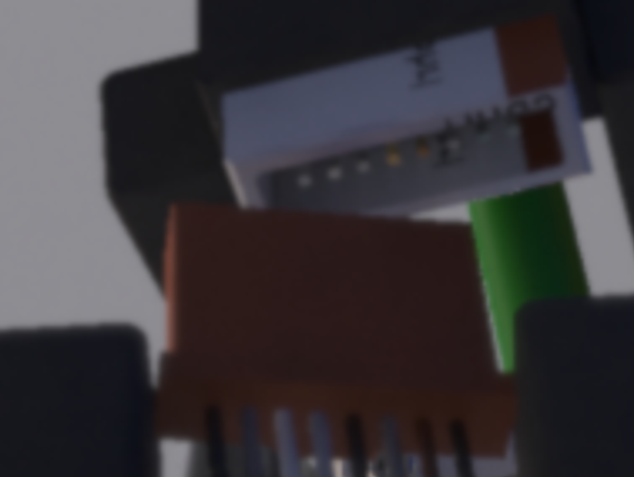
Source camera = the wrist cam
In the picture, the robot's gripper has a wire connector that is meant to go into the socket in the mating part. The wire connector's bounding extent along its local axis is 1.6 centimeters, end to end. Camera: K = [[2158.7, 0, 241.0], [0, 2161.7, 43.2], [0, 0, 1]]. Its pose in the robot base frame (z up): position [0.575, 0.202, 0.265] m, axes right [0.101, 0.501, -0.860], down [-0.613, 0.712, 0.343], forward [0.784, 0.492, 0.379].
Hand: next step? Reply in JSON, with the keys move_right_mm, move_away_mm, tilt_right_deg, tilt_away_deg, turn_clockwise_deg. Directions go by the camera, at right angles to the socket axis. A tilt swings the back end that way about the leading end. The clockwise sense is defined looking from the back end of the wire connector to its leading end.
{"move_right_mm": 6.2, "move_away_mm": -1.0, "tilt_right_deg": -1, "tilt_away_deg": 0, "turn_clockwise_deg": -22}
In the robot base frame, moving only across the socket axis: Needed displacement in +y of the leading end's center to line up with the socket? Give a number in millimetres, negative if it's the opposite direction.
1.6
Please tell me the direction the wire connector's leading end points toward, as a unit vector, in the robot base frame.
[0.99, -0.01, 0.14]
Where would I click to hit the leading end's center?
[319, 236]
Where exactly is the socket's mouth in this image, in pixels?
[410, 169]
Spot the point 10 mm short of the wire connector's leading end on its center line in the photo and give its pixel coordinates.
[328, 344]
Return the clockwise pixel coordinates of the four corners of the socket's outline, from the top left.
[252, 174], [551, 102], [568, 165], [274, 234]
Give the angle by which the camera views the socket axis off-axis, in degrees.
38
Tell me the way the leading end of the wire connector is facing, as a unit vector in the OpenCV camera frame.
[-0.03, -0.57, 0.82]
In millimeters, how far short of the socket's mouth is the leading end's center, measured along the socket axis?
4.6 mm
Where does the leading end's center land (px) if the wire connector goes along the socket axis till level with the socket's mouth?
[316, 191]
